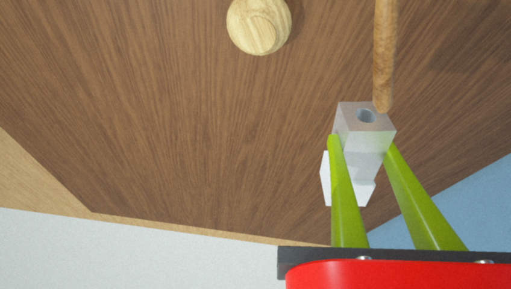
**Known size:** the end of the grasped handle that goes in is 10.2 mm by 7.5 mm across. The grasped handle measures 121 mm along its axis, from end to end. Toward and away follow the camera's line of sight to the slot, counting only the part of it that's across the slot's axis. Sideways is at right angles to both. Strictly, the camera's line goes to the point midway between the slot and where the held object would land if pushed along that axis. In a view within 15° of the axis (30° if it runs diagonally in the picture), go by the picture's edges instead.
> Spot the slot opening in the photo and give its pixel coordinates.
(365, 115)

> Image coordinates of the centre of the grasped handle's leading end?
(381, 109)

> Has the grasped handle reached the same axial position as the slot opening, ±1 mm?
yes

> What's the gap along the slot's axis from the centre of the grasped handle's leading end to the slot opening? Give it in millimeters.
0.7 mm

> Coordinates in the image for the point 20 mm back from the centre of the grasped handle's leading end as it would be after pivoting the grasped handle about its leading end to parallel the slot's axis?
(396, 71)

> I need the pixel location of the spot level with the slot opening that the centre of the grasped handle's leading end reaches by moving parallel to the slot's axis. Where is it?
(381, 110)

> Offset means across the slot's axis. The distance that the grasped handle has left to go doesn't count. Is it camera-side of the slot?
No.

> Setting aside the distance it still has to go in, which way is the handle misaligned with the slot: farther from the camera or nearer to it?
Farther

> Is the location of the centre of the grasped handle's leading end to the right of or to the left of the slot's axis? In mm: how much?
right, 6.0 mm

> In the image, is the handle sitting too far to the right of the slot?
Yes

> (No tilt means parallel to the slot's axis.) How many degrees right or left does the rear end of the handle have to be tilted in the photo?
13° right.

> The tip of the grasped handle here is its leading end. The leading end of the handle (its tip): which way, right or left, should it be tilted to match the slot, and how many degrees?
Left, 13°
